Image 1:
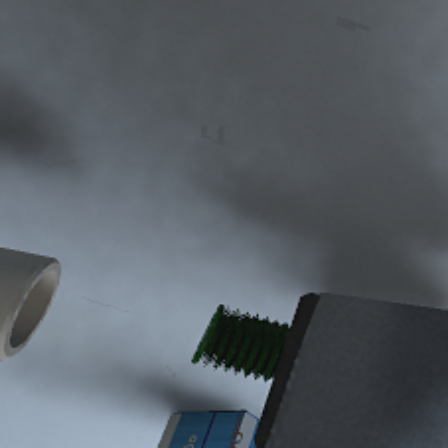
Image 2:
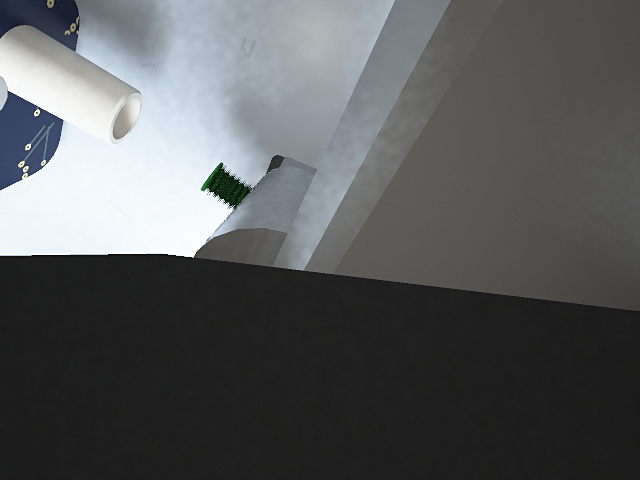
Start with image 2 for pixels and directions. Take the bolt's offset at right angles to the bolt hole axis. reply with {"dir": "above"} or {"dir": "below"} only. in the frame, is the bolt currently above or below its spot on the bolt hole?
{"dir": "below"}

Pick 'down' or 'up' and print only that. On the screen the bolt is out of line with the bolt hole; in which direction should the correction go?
up

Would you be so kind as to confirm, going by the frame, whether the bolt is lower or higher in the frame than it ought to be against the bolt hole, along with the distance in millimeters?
Lower, 2 mm

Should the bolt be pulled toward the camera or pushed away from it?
pulled

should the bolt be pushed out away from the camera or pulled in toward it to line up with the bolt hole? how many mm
pulled in toward the camera, 3 mm

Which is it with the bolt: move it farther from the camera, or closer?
Move it closer to the camera, 3 mm.

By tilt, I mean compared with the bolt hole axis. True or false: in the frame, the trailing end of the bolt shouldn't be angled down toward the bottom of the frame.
True

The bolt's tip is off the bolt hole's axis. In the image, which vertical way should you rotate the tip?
Down
